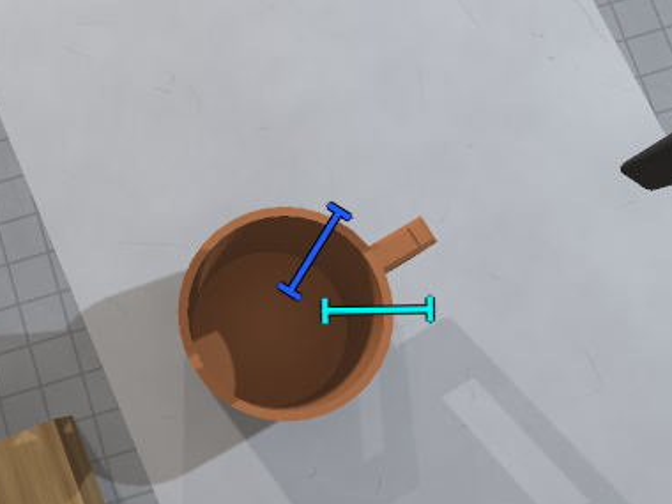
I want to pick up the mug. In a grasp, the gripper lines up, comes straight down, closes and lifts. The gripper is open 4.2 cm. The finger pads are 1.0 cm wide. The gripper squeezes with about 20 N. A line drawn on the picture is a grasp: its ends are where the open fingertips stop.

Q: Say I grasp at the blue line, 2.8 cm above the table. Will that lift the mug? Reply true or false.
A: true
